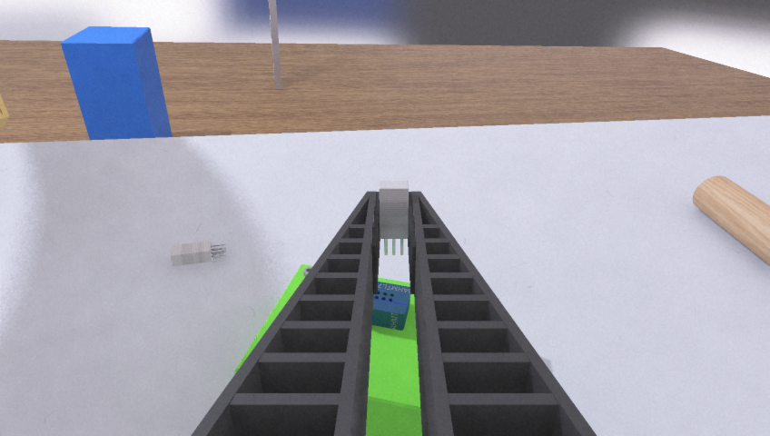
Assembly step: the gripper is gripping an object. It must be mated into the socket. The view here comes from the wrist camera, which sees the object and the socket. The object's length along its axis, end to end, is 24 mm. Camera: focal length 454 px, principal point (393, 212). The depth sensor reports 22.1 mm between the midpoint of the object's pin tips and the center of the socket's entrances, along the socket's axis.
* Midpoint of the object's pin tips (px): (393, 252)
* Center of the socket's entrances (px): (384, 296)
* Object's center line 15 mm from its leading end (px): (393, 210)
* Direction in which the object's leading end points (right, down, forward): [0.00, 0.90, 0.44]
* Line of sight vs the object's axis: 58.6 degrees
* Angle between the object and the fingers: 90.0 degrees
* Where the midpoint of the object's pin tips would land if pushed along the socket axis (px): (390, 304)
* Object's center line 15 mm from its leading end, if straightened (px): (396, 212)
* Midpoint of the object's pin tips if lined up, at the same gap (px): (387, 244)
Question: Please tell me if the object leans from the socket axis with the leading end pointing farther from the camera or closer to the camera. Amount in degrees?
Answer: 4.3 degrees closer
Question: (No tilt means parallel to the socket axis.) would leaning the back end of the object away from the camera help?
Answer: no
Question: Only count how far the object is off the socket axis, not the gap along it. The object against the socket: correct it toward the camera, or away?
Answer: away
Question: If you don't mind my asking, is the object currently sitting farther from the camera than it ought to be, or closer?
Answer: closer
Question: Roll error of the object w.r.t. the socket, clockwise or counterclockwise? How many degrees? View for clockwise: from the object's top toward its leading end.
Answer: 11.2 degrees counterclockwise
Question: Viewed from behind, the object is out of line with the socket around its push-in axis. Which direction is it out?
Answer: Counterclockwise
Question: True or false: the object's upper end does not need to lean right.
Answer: false
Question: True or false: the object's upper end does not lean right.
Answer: true
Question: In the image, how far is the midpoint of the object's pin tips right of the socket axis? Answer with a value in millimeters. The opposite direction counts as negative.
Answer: 2.2
